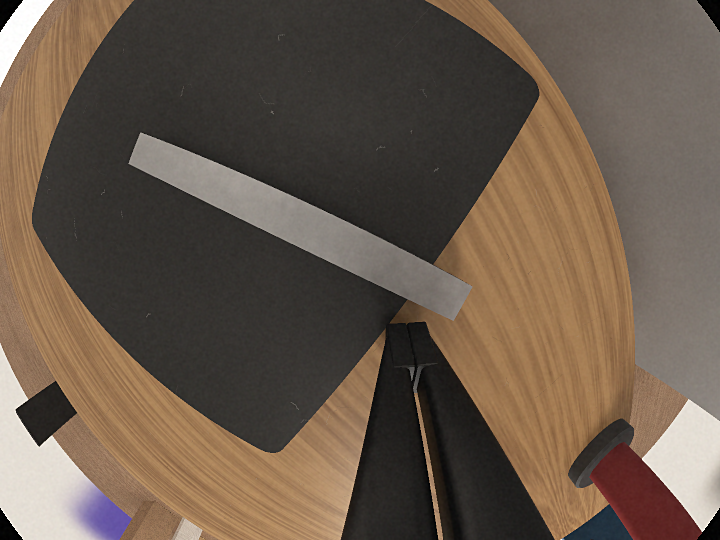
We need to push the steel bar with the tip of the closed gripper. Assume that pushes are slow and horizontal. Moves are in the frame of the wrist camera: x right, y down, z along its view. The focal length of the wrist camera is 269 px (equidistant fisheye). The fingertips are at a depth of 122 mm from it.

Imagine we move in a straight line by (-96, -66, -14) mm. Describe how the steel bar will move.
It slides along with almost no turn.

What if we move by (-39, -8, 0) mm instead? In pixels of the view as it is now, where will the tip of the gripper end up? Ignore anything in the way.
(320, 322)
